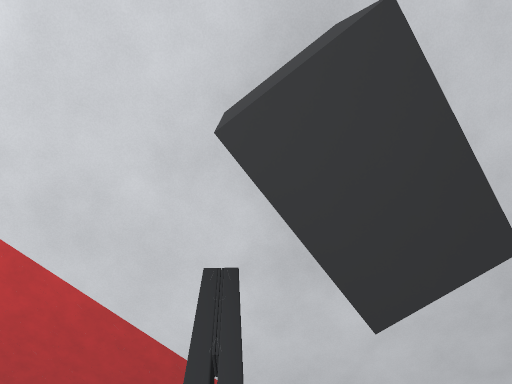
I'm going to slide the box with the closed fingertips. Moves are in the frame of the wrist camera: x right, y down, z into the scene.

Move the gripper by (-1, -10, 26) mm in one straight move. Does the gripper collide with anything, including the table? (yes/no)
no

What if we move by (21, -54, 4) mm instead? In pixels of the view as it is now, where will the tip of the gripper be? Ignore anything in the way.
(268, 157)

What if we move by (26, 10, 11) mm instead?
(279, 294)

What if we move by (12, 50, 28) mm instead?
(250, 360)
